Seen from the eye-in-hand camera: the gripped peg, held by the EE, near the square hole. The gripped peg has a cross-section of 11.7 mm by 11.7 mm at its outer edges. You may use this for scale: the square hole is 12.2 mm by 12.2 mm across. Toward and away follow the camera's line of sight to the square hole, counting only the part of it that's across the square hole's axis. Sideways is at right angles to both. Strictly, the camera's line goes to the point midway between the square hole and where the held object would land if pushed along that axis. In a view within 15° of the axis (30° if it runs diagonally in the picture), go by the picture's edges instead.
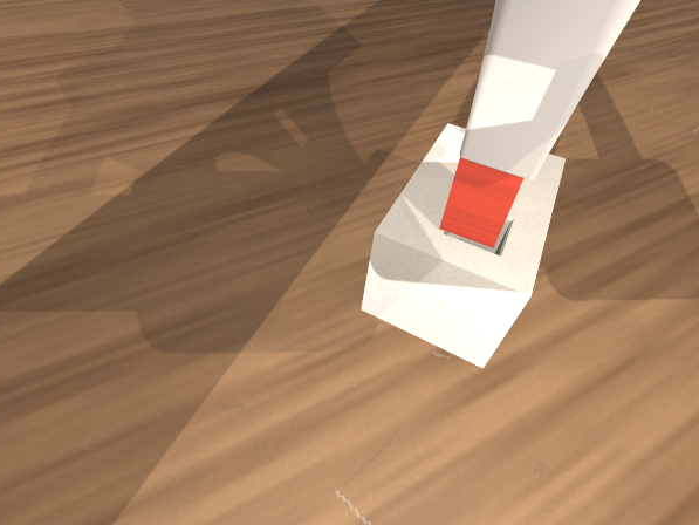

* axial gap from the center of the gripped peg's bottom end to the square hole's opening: 0.5 mm
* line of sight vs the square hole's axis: 49°
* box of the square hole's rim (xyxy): [443, 200, 511, 254]
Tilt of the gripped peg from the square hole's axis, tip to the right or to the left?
right
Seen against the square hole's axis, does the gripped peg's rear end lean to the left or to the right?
left
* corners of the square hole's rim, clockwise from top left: (459, 200), (511, 219), (499, 254), (443, 232)
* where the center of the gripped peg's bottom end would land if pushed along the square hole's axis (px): (472, 223)
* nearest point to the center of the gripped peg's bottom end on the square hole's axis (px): (478, 224)
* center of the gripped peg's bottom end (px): (472, 222)
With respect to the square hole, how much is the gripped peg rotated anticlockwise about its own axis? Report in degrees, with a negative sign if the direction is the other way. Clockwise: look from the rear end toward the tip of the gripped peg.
0
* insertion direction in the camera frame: [-0.04, 0.70, 0.71]
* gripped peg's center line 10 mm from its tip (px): (485, 186)
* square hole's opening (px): (478, 225)
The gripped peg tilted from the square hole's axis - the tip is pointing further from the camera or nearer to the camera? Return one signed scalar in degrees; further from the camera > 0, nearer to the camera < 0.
-1
